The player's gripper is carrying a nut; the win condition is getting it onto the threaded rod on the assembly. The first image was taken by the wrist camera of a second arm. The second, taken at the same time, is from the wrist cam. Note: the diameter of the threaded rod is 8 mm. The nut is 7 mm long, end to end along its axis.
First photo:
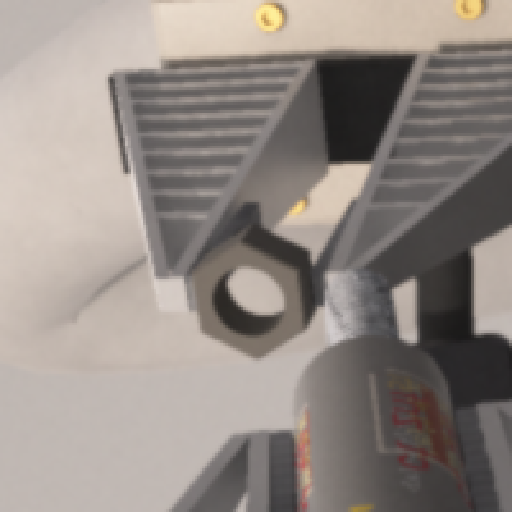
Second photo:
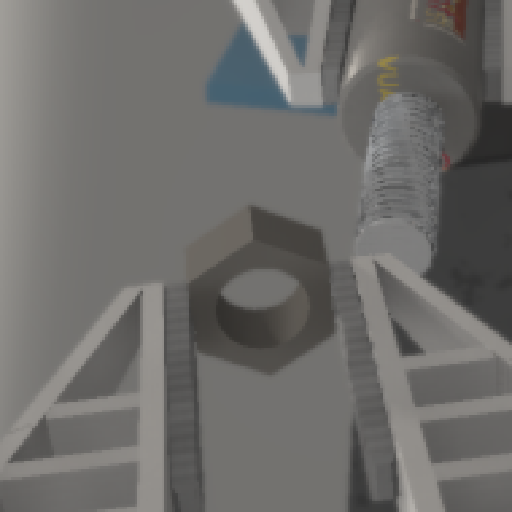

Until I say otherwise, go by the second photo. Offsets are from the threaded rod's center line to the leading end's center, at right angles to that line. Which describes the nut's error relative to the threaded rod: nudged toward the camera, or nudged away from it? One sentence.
It's nudged away from the camera.
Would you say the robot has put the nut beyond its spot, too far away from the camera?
Yes
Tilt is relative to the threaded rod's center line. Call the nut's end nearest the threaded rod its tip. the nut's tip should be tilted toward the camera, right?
yes
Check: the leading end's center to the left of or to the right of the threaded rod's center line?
left
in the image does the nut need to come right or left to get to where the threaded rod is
right
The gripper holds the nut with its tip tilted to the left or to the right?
The tip is tilted to the left.
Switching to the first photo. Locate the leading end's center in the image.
(248, 302)
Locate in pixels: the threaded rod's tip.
(358, 298)
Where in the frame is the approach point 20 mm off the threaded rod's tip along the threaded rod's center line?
(349, 227)
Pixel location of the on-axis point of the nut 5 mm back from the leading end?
(258, 287)
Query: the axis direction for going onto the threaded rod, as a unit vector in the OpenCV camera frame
[0.09, 0.53, -0.84]
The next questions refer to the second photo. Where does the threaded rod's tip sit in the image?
(394, 252)
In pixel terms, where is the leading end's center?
(257, 271)
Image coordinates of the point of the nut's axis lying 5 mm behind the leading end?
(261, 298)
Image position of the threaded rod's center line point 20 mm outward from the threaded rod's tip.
(379, 394)
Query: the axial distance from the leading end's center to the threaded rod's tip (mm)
3.5
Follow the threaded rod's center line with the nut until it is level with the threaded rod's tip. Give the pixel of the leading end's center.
(262, 248)
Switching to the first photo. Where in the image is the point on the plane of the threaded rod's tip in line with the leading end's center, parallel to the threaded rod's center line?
(248, 316)
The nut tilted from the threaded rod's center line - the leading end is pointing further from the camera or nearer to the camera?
nearer
